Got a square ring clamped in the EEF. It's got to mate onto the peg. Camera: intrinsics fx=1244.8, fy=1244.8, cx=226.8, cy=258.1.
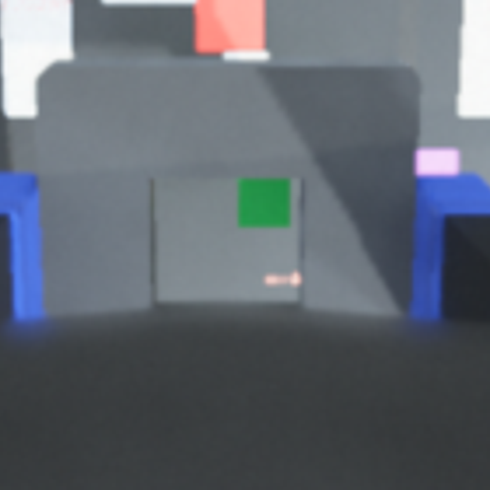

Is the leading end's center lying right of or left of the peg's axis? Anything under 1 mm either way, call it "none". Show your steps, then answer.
Leading end at (227, 234), peg at (264, 201)
Gap along the axis ≈ 7.1 mm
Pushed straight on, it lands at (227, 220)
Its miss has a component of 37.5 px left
Scale that way ≈ 7.83 px/mm
Offset = 37.5 / 7.83 = 4.8 mm
Answer: left
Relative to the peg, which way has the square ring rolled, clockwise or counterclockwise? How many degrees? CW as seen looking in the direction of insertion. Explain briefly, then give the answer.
Across its leading end, its midline runs from (50, 234) to (403, 234)
Matched to the peg, that would run from (50, 234) to (403, 234)
So it's rolled about 0°
Answer: 0 degrees
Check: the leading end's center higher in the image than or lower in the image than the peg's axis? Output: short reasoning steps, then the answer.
Leading end at (227, 234), peg at (264, 201)
Gap along the axis ≈ 7.1 mm
Pushed straight on, it lands at (227, 220)
Its miss has a component of 19.0 px down in the image
Scale that way ≈ 7.61 px/mm
Offset = 19.0 / 7.61 = 2.5 mm
Answer: lower
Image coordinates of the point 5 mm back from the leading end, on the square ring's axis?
(227, 245)
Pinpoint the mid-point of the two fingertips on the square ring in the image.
(227, 251)
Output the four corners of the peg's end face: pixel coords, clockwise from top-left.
(238, 175), (291, 175), (290, 226), (238, 226)
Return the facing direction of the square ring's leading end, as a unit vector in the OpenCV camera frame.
[0.00, -0.27, 0.96]
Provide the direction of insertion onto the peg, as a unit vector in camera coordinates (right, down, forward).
[0.00, -0.27, 0.96]
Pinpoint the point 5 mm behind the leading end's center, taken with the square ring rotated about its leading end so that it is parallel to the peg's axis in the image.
(227, 245)
